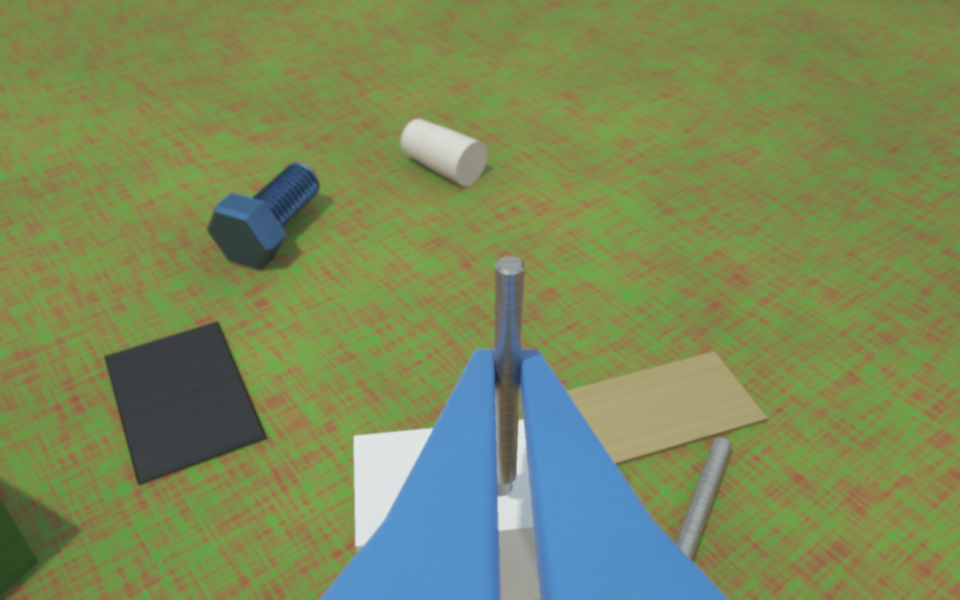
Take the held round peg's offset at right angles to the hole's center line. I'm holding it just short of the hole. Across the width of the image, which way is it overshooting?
To the right.
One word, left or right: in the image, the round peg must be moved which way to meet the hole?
left
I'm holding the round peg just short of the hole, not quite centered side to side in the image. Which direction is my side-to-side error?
Rightward.
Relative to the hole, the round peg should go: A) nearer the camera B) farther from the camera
B
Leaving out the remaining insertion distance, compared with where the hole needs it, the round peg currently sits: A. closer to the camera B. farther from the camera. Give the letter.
A
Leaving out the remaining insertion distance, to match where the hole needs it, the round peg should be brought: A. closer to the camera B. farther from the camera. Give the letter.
B
